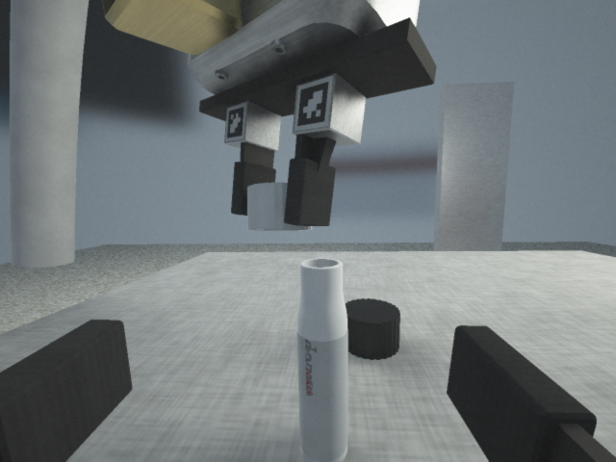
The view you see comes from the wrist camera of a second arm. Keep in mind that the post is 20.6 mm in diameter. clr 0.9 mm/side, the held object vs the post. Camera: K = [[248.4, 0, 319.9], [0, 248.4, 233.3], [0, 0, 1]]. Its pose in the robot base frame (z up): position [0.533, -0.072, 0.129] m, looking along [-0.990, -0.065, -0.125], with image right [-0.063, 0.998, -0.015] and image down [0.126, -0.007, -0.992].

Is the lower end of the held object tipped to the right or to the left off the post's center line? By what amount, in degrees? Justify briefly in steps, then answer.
Lower end at (280, 230)
10 mm back along its center line: (280, 207)
If it were straight, that would be at (279, 206)
The difference has a component of 0.4 px to the right
At about 2.34 px/mm, that's 0.4 / 2.34 = 0.2 mm
Its back end leans asin(0.2 / 10) = 1° that way, so its lower end points to the left
=> 1 degree left
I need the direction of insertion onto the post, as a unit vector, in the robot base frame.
[0.00, 0.00, -1.00]
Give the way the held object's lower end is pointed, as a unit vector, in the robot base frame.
[0.13, 0.00, -0.99]
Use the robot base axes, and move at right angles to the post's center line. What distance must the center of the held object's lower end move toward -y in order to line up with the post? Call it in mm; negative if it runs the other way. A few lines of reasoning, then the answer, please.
Move to the right ≈ 18.2 mm, along [-0.14, 0.99, 0.00]
Move away from the viewer ≈ 9.4 mm, along [-0.99, -0.14, 0.00]
y: 18.2 × 0.99 + 9.4 × -0.14 = 16.7 mm
=> -16.7
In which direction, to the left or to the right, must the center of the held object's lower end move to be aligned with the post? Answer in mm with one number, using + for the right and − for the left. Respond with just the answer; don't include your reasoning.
18.2
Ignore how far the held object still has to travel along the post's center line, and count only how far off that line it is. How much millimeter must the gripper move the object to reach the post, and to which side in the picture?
18.2 mm to the right
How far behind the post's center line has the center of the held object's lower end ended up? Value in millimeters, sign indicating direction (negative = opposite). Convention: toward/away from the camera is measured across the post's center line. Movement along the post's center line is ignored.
-9.4
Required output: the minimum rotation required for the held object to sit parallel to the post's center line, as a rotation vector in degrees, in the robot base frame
[0, 7, 0]
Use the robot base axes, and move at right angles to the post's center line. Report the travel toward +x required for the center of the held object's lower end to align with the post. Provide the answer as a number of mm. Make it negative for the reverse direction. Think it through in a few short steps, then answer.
Move to the right ≈ 18.2 mm, along [-0.14, 0.99, 0.00]
Move away from the viewer ≈ 9.4 mm, along [-0.99, -0.14, 0.00]
x: 18.2 × -0.14 + 9.4 × -0.99 = -11.9 mm
=> -11.9
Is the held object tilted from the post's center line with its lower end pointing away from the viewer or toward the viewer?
Toward
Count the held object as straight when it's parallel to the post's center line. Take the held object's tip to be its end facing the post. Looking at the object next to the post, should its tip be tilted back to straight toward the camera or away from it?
Its tip should be tilted back away from the camera.
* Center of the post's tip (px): (321, 262)
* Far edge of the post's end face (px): (319, 258)
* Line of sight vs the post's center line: 76 degrees
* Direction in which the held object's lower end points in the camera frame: [0.01, 1.00, 0.00]
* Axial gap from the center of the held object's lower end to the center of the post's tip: 17.5 mm
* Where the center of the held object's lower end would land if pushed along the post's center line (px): (281, 269)
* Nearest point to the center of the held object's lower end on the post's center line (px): (320, 227)
